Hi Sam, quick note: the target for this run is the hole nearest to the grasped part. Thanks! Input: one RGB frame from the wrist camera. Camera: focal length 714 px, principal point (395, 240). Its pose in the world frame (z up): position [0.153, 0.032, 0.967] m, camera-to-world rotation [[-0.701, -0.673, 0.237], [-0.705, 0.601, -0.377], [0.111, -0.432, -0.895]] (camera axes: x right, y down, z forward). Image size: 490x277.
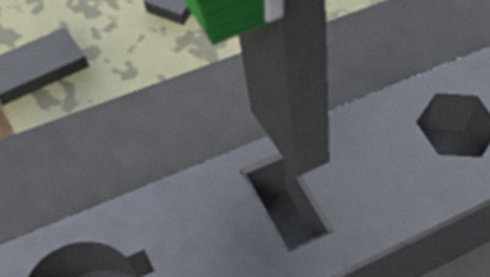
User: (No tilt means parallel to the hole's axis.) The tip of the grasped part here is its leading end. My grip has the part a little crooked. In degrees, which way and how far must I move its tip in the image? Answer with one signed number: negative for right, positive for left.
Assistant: 2°

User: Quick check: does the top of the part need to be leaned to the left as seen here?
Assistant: No.

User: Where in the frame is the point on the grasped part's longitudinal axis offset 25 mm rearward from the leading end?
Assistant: (279, 35)

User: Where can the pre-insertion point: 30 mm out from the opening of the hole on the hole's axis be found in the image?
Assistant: (281, 109)

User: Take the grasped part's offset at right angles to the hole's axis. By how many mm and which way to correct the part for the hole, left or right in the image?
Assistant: 1.2 mm left

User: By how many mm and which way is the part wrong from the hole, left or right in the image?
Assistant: 1.2 mm right

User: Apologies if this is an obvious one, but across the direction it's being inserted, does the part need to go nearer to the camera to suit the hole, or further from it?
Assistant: nearer

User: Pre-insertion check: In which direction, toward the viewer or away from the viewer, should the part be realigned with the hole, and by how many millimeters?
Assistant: Toward the viewer, 4.9 mm

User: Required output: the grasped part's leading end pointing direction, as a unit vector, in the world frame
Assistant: [-0.07, 0.01, -1.00]

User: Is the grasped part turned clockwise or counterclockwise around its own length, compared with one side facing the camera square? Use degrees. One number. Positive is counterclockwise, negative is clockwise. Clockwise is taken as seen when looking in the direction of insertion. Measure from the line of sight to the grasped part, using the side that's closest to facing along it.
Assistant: 24

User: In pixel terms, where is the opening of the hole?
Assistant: (286, 200)

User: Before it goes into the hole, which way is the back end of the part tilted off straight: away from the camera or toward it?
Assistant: The back end is tilted 3° away from the camera.

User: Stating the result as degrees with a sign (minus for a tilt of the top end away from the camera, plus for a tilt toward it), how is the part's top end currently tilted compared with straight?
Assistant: -3°

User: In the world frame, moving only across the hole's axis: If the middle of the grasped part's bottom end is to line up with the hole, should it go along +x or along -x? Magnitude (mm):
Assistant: -x, 3.1 mm

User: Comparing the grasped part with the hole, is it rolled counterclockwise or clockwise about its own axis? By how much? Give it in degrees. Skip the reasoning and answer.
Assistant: Counterclockwise, 2°

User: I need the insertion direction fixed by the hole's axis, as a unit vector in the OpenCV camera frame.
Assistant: [-0.11, 0.43, 0.90]

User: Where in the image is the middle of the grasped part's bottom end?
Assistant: (289, 136)

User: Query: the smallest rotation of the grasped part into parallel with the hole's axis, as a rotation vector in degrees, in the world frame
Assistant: [0, -4, 0]

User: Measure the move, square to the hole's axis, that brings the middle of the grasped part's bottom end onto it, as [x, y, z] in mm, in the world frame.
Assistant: [-3.1, 4.1, 0.0]

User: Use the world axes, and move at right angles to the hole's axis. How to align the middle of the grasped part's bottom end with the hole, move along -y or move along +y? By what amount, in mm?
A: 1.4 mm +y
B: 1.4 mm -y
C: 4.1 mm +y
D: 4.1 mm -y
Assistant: C

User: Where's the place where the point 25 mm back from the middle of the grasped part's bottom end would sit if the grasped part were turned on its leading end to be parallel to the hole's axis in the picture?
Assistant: (286, 42)
